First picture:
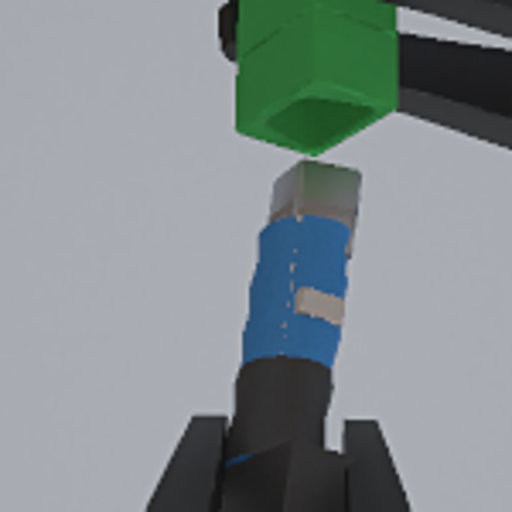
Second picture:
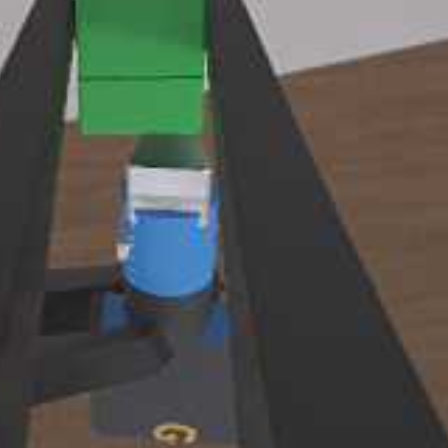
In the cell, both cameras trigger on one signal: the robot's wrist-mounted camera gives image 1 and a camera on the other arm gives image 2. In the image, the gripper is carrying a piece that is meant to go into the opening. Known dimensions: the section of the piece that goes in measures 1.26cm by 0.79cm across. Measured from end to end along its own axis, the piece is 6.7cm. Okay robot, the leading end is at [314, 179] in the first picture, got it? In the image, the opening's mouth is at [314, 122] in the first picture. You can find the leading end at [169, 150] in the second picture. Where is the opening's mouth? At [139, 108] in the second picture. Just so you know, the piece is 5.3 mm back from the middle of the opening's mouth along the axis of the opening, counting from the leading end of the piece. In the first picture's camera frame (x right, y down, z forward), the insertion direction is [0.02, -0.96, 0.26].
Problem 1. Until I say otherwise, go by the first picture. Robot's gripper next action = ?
Tilt the piece's back end 7° to the right and 4° away from the viewer, pivoting on its leading end. Roll it 7° clockwise, as seen from its back end. Move the piece 5.3 mm toward the viewer. Then push it straight in.
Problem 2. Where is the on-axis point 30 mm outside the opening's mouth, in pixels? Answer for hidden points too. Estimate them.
[310, 355]
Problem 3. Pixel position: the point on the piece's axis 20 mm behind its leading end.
[292, 326]
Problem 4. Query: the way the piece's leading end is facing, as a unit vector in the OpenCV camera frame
[0.14, -0.94, 0.32]
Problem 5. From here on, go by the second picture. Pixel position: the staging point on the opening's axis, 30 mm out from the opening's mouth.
[139, 265]
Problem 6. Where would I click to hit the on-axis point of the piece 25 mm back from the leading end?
[168, 263]
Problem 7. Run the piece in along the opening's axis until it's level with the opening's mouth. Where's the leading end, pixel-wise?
[170, 120]
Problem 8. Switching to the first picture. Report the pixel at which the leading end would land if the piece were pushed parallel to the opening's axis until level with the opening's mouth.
[314, 140]
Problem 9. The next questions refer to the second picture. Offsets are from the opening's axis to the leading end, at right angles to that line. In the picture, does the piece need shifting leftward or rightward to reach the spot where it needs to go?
It needs shifting leftward.
